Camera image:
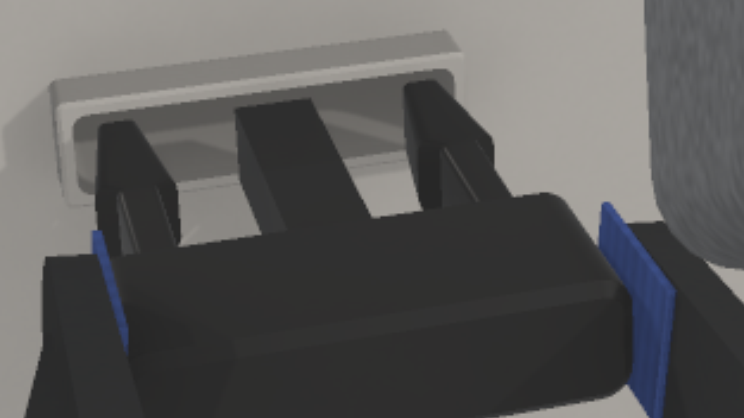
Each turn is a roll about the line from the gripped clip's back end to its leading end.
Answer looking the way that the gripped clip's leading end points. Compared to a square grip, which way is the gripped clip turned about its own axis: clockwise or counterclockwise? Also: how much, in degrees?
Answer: 5.9° counterclockwise
